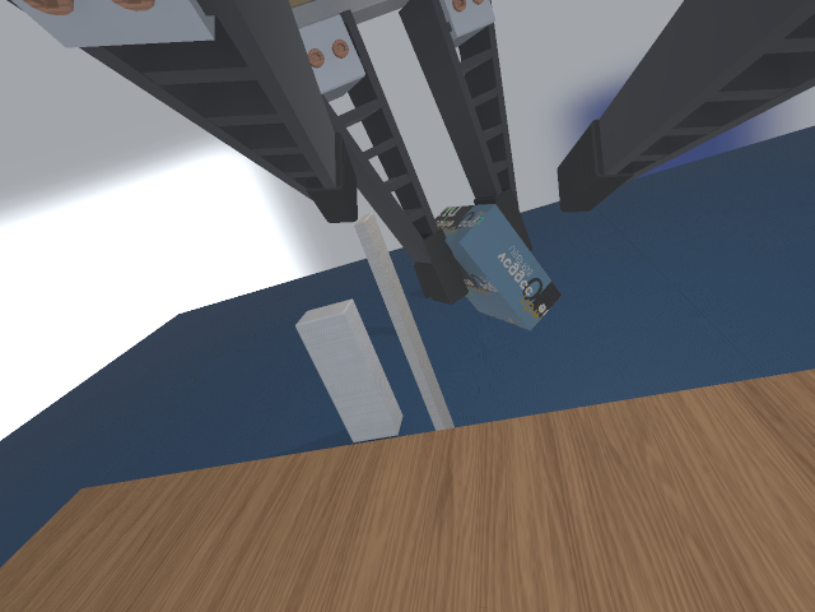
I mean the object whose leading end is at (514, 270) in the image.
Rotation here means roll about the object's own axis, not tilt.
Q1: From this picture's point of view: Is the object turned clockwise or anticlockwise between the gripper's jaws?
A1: Anticlockwise

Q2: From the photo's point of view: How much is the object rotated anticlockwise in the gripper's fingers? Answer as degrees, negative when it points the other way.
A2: 16

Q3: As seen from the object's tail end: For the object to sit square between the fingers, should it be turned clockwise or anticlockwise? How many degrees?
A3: 16° anticlockwise
